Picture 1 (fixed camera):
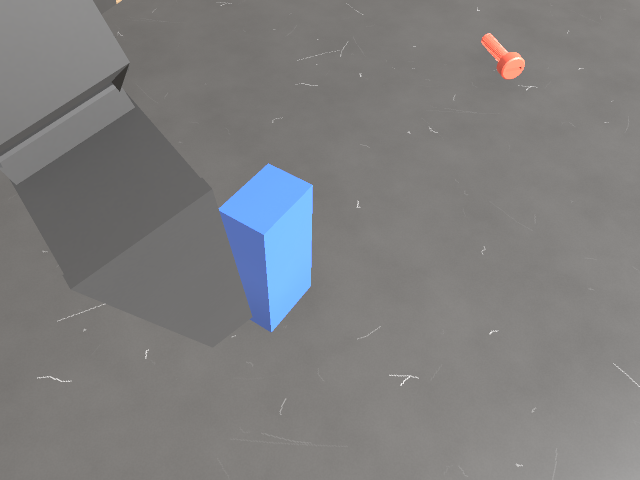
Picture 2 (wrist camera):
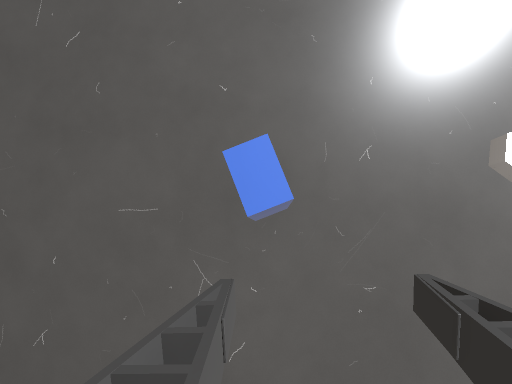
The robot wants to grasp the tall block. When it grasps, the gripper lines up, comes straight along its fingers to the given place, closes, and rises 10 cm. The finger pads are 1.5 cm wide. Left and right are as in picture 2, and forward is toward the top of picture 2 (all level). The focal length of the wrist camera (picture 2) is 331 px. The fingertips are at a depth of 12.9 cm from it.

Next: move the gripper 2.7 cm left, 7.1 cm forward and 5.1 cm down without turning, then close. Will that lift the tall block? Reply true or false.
true

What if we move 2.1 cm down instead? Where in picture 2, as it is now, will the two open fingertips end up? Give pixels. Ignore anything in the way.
(240, 287) and (393, 283)

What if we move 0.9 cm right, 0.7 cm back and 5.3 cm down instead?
(262, 291) and (389, 288)

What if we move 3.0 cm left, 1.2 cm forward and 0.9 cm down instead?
(169, 263) and (330, 259)

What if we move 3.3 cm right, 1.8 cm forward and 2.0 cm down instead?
(312, 247) and (468, 243)

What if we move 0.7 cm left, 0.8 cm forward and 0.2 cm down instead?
(218, 273) and (392, 269)

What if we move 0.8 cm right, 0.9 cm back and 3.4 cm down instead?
(258, 301) and (401, 298)

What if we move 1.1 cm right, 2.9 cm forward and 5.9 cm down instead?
(265, 225) and (386, 221)
